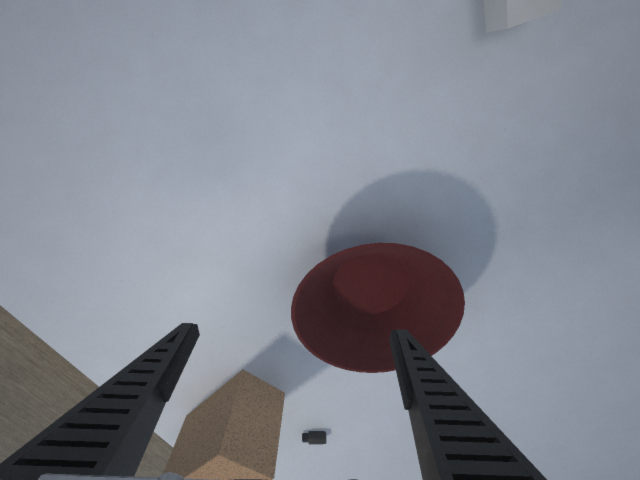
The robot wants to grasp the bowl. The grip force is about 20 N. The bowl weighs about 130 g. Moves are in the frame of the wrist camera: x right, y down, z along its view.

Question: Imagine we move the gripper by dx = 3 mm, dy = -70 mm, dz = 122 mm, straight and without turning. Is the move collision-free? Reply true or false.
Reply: true

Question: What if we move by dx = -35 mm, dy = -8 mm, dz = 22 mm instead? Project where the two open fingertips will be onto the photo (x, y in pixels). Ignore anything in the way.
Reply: (142, 298) and (303, 303)

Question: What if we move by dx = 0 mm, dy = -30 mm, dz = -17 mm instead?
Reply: (179, 252) and (401, 259)

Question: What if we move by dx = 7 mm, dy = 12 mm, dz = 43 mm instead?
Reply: (243, 327) and (384, 331)
